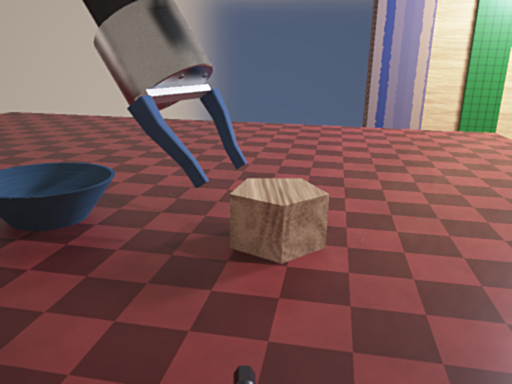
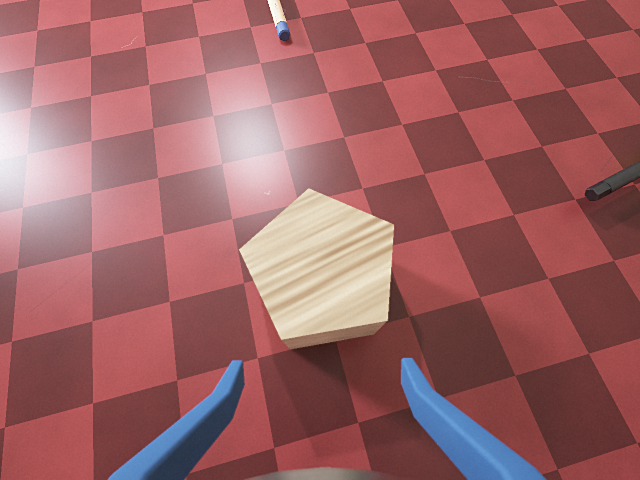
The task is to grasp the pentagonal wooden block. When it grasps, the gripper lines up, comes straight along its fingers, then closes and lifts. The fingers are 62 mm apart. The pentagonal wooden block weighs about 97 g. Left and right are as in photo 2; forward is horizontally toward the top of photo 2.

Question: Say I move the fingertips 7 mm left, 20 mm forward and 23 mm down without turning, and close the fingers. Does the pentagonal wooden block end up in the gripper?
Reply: No.

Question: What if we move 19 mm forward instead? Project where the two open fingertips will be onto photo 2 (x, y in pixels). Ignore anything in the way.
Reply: [247, 324] and [397, 322]

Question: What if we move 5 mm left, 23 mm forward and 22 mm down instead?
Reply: [247, 323] and [376, 321]

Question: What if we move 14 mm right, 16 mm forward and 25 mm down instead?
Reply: [286, 339] and [415, 337]

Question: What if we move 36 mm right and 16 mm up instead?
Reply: [336, 372] and [513, 369]

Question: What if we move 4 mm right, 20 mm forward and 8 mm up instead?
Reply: [254, 319] and [412, 316]
